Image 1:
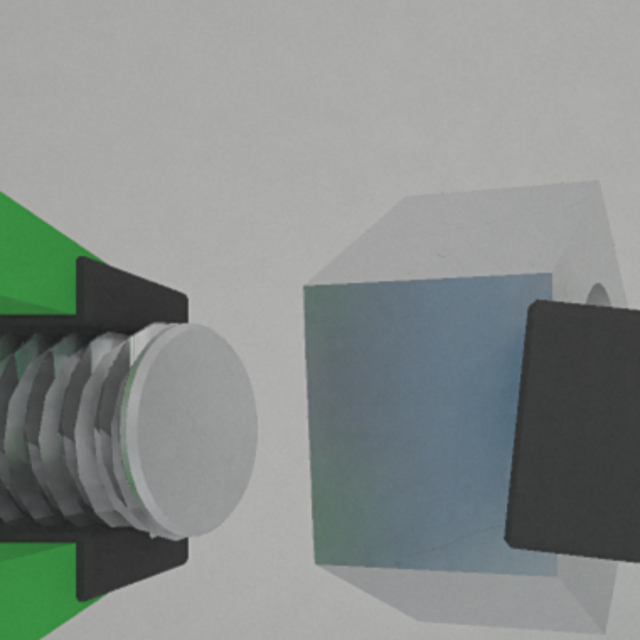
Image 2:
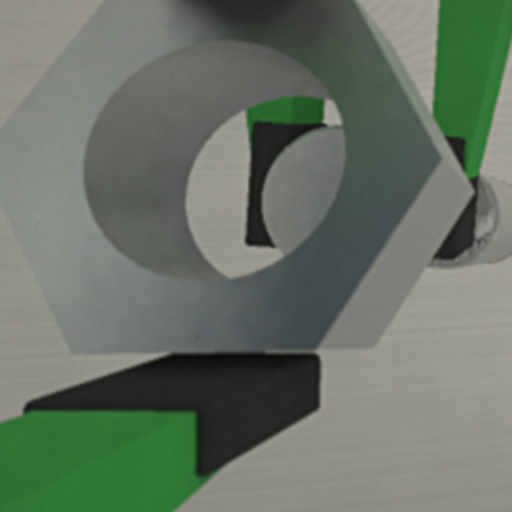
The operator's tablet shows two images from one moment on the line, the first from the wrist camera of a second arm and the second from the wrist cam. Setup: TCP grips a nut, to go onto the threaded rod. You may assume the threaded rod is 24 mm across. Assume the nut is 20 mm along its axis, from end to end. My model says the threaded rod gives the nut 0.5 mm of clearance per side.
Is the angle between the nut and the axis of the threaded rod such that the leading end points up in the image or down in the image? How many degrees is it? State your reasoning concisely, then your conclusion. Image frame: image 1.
Leading end at (409,413)
10 mm back along its center line: (500,413)
If it were straight, that would be at (503,413)
The difference has a component of 0.0 px up in the image
At about 9.83 px/mm, that's 0.0 / 9.83 = 0.0 mm
Its rear end leans asin(0.0 / 10) = 0° that way
=> 0°
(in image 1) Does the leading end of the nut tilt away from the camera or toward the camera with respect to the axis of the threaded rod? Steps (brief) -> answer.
If it were straight, the nut would be seen about 72° from end-on
It's seen about 65° from end-on
Its rear end leans 72 - 65 = 7° toward the camera, so its leading end points away from the camera
=> away
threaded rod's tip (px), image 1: (205,430)
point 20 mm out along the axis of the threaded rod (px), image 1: (382,430)
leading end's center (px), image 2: (292,191)
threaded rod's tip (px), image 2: (340,199)
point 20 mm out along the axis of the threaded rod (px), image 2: (287,191)
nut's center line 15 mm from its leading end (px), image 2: (240,168)
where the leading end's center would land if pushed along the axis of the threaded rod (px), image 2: (351,200)
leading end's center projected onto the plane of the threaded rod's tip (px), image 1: (205,414)
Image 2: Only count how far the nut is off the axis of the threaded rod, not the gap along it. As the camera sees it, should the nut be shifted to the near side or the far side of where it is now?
the far side
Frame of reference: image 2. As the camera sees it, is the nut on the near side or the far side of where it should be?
the near side
